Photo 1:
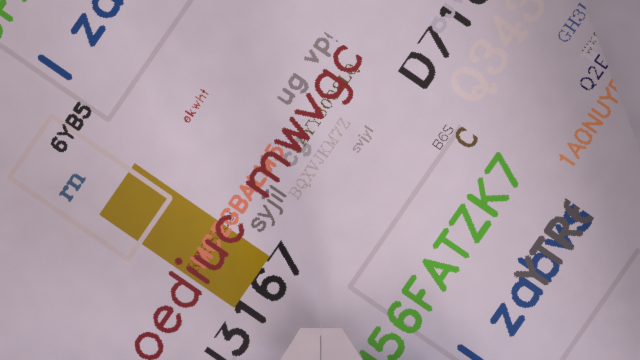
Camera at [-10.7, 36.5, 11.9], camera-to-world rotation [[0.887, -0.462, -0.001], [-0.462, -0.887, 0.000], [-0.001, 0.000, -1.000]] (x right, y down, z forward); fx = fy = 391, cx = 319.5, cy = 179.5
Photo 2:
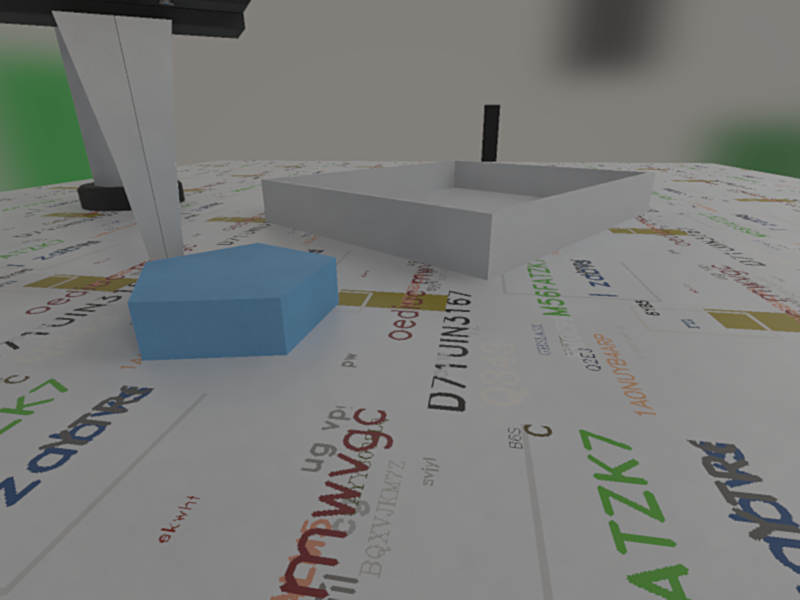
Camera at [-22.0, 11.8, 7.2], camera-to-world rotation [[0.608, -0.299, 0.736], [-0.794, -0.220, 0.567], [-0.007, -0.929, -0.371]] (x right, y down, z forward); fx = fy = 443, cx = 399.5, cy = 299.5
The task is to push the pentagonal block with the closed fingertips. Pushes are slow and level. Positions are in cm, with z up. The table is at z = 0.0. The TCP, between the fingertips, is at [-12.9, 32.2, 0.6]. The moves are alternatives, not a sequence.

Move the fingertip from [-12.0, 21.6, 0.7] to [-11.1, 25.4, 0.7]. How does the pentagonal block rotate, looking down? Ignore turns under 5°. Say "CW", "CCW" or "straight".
CCW

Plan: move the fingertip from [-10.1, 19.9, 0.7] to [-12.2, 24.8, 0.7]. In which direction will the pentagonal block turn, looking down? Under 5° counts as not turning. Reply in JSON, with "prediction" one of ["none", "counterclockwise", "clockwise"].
{"prediction": "none"}

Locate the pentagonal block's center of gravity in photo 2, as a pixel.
[237, 294]

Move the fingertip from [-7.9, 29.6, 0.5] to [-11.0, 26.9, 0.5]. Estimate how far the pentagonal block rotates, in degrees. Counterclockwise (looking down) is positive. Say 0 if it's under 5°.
-13

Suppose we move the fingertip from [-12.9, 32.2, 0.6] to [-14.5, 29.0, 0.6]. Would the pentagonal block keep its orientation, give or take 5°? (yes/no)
no

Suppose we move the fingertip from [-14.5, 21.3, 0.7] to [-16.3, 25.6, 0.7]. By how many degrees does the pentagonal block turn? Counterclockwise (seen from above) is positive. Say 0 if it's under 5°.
-11

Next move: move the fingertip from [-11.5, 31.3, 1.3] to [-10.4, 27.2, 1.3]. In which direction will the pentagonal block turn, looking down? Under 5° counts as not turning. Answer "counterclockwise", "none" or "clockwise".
clockwise

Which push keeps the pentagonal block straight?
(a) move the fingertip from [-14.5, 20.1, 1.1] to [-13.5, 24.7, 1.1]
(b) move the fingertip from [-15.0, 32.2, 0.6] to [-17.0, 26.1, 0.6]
(a)

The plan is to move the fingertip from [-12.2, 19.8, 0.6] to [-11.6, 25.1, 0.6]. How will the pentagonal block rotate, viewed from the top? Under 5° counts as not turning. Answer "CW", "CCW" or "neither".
CCW
